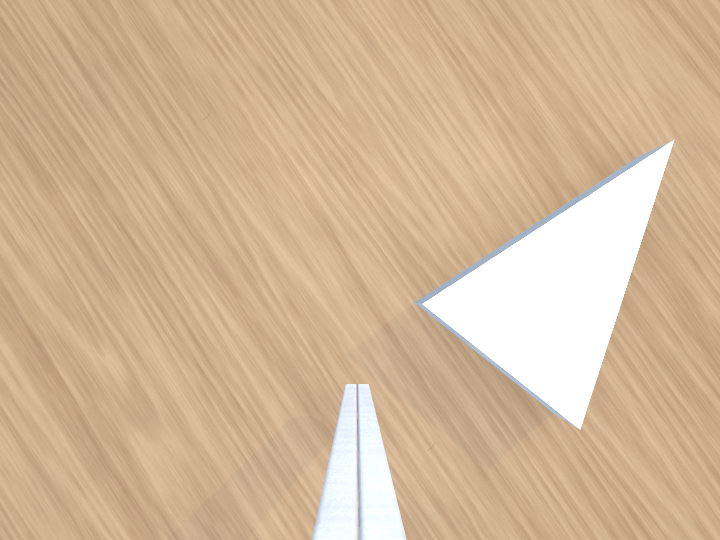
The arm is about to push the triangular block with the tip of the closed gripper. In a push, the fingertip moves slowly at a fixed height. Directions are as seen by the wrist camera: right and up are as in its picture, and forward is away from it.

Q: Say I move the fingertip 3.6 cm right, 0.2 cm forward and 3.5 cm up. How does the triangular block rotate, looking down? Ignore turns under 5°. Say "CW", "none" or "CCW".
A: CW

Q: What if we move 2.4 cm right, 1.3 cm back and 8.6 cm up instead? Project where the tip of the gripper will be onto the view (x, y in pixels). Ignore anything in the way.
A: (434, 136)

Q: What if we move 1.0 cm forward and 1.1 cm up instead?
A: (357, 360)

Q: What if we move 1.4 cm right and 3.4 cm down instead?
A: (396, 497)

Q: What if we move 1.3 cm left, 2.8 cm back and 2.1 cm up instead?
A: (308, 355)

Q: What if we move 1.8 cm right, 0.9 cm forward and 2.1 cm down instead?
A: (406, 447)
